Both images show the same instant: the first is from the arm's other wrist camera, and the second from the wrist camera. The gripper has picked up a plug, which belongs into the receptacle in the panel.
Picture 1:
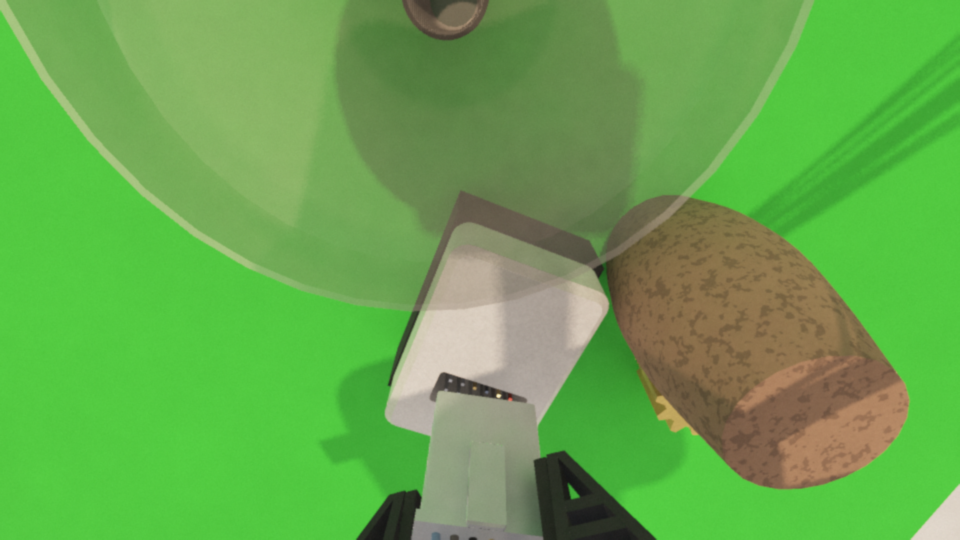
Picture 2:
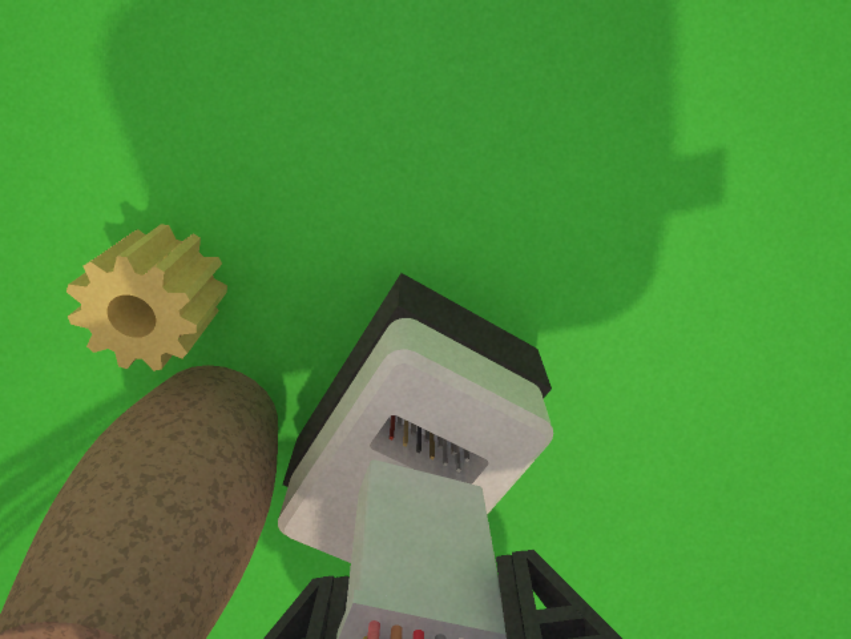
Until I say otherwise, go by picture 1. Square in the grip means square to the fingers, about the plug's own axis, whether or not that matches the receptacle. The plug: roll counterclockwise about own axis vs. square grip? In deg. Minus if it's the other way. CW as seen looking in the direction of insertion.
-29.3

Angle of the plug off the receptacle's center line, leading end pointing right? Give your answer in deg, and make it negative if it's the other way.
1.4

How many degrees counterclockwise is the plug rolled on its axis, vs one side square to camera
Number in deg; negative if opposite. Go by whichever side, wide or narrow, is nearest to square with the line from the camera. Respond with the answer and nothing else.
-8.8

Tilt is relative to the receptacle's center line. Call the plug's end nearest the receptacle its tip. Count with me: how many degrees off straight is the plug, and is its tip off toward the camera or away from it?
2.3 degrees, toward the camera.

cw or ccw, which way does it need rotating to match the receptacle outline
cw

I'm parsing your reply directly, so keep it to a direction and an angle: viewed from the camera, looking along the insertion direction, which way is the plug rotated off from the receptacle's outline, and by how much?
counterclockwise 12.5°

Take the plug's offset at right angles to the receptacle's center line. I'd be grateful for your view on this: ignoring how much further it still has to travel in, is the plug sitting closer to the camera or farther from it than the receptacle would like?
closer
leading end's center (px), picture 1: (483, 410)
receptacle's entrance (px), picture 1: (478, 399)
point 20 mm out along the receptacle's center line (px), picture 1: (477, 470)
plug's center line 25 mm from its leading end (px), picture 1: (481, 519)
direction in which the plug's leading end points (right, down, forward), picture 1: [0.02, -0.48, 0.88]
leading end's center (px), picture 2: (420, 490)
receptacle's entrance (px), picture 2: (429, 454)
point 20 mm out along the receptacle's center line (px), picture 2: (430, 538)
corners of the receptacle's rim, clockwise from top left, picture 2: (391, 413), (490, 461), (464, 492), (367, 447)
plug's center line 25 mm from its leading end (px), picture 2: (424, 612)
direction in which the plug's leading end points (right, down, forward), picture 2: [-0.03, -0.41, 0.91]
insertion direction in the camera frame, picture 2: [0.00, -0.45, 0.89]
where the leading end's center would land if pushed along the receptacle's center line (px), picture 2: (420, 465)
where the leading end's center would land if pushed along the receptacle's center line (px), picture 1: (483, 390)
